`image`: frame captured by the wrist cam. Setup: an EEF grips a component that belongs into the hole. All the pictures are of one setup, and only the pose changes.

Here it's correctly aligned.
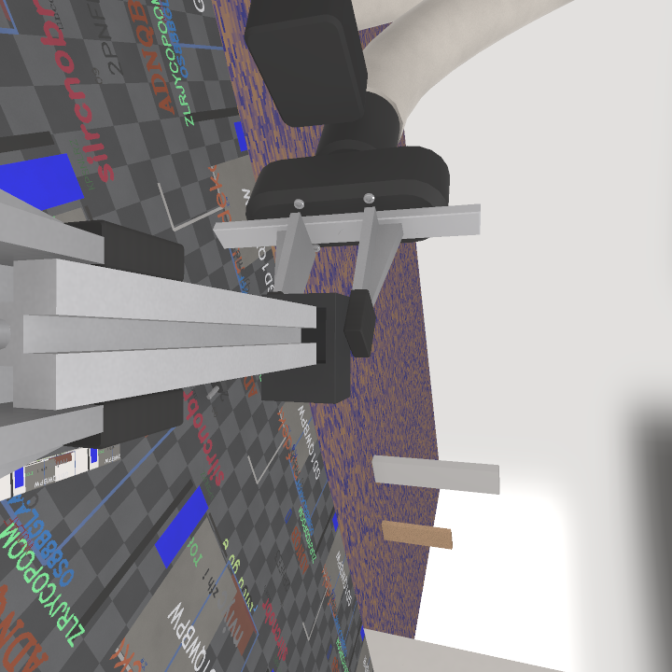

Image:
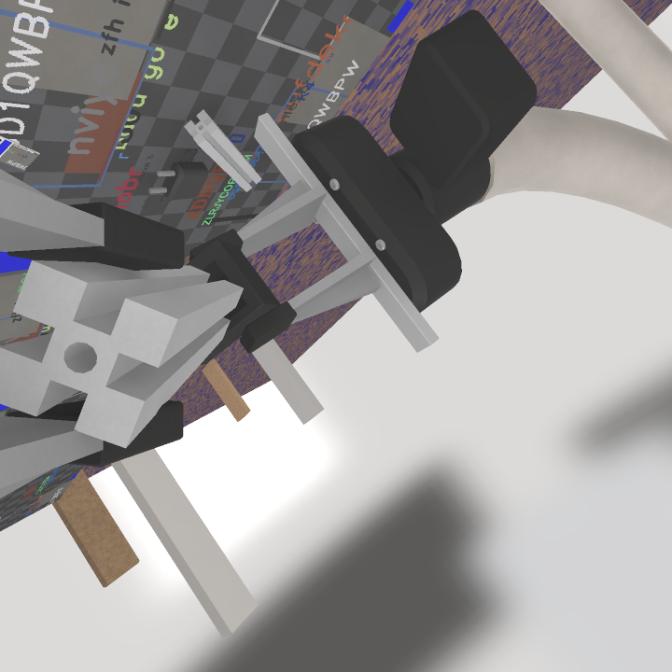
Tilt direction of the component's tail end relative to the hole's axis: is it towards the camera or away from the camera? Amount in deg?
towards, 15.8°

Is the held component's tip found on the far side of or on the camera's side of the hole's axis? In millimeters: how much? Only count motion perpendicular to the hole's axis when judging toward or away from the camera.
camera's side, 1.2 mm

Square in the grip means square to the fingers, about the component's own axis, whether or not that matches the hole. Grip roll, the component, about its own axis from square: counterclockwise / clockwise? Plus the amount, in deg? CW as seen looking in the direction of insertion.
clockwise, 22.5°

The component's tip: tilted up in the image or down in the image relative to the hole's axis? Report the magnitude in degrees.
up, 4.4°
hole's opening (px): [209, 299]

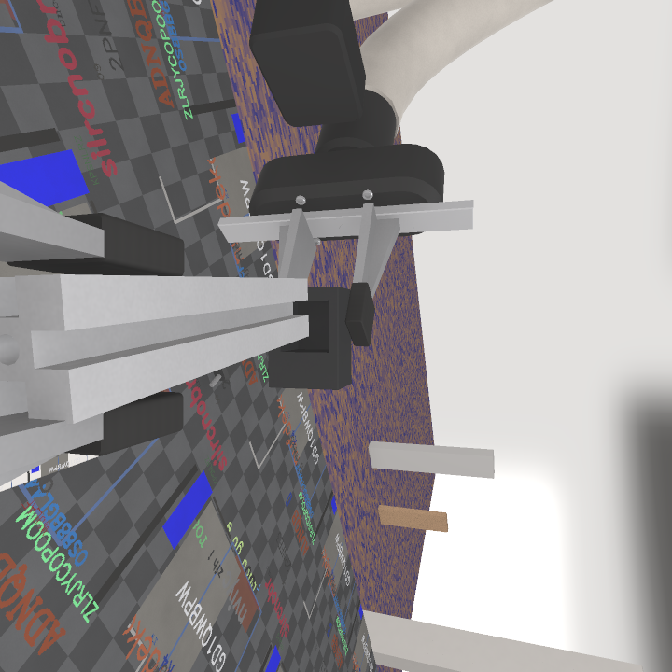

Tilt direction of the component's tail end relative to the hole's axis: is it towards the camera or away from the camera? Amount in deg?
towards, 1.8°

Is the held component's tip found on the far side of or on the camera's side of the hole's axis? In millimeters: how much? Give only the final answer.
far side, 0.8 mm

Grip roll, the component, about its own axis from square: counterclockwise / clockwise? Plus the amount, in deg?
counterclockwise, 0.1°

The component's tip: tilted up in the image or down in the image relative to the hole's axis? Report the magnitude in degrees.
up, 4.8°
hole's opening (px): [304, 326]

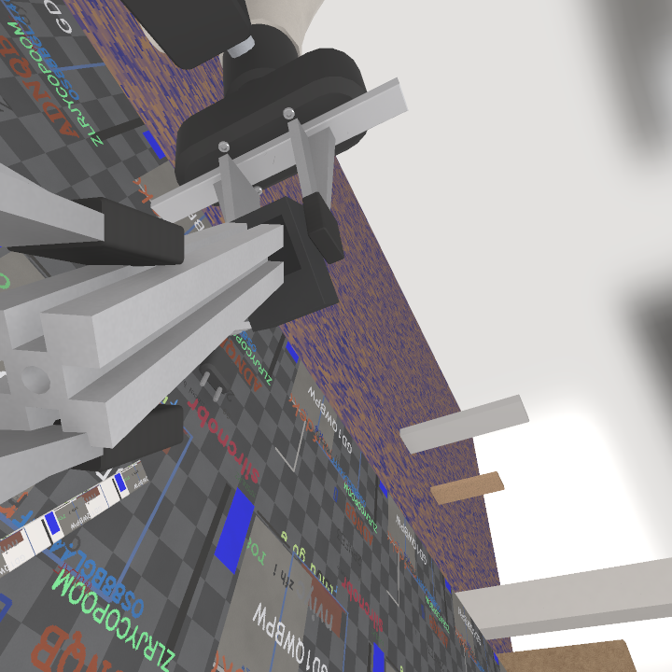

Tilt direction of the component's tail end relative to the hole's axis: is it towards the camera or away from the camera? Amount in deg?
towards, 8.7°

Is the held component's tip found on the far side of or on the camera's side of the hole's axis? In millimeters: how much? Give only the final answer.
far side, 1.5 mm

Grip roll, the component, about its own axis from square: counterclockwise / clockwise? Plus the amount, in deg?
clockwise, 3.8°

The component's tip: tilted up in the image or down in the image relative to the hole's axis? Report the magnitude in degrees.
up, 12.3°
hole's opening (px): [266, 252]

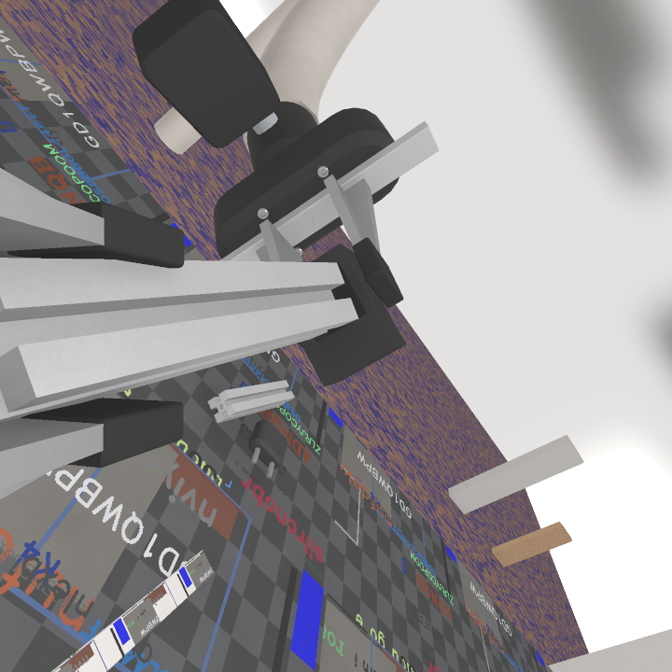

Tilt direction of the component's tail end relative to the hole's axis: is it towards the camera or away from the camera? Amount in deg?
away, 8.1°

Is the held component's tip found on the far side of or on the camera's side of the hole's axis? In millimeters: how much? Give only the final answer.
far side, 0.3 mm

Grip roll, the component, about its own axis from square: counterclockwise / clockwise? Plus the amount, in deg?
counterclockwise, 20.4°

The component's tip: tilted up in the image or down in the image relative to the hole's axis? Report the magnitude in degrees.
up, 9.7°
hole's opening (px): [327, 302]

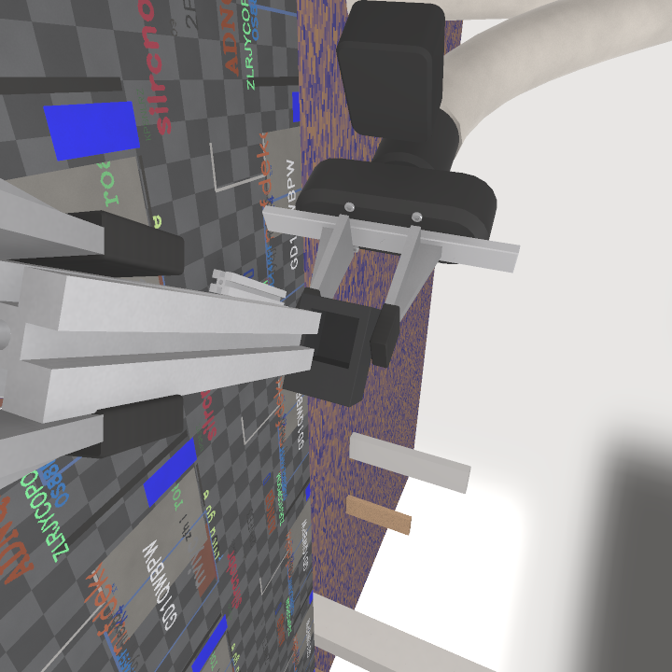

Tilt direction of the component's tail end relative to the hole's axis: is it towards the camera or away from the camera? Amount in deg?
0.0°

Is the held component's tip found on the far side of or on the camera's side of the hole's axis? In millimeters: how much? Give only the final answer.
far side, 6.7 mm

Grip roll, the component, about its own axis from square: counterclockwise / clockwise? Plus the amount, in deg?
clockwise, 11.6°

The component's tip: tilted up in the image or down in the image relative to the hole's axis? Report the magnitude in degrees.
0.0°
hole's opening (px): [329, 338]

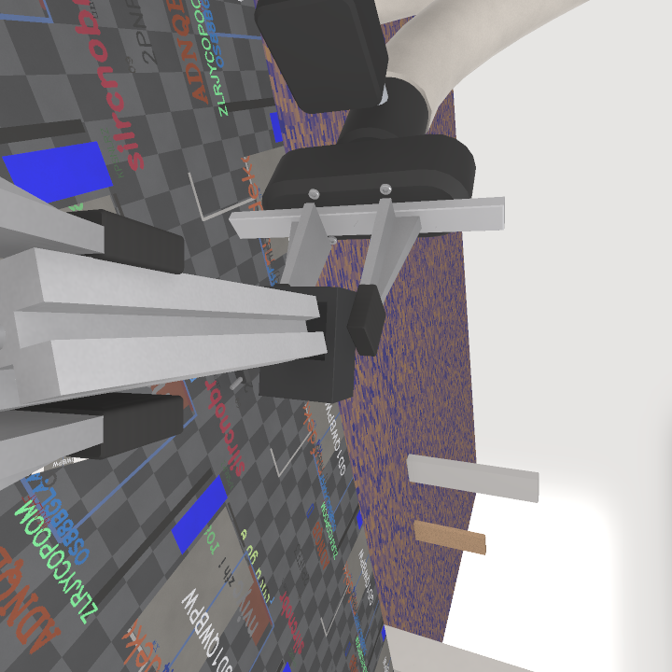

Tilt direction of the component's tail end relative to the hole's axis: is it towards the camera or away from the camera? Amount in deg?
towards, 3.4°

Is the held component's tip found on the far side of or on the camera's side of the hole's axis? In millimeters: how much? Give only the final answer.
0.0 mm

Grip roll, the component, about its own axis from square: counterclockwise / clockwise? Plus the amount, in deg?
counterclockwise, 12.4°

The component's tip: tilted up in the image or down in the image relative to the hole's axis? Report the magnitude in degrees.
up, 1.2°
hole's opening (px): [299, 330]

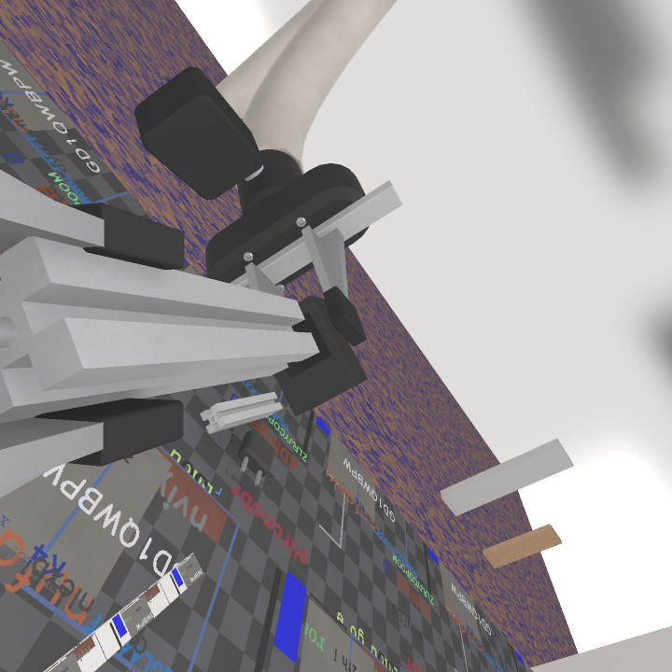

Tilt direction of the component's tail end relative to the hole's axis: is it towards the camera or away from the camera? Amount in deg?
towards, 1.2°

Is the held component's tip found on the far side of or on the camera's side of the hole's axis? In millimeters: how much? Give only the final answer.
camera's side, 4.4 mm

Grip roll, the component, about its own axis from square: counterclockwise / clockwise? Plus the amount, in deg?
counterclockwise, 25.5°

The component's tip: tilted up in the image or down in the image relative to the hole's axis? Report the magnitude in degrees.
down, 0.5°
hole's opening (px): [299, 345]
